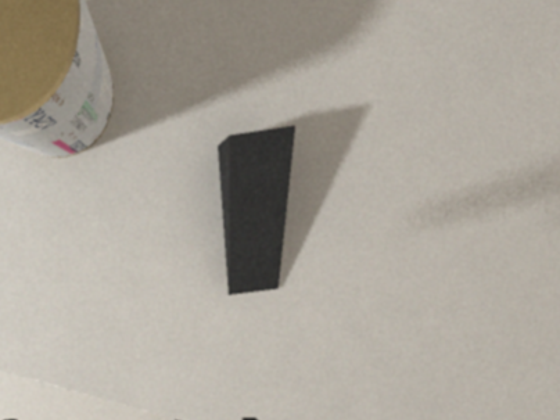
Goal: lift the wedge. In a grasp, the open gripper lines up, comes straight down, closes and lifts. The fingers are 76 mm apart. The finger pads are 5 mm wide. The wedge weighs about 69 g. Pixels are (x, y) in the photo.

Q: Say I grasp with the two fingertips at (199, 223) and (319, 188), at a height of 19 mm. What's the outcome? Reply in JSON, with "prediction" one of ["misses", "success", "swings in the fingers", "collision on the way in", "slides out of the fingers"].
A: {"prediction": "success"}
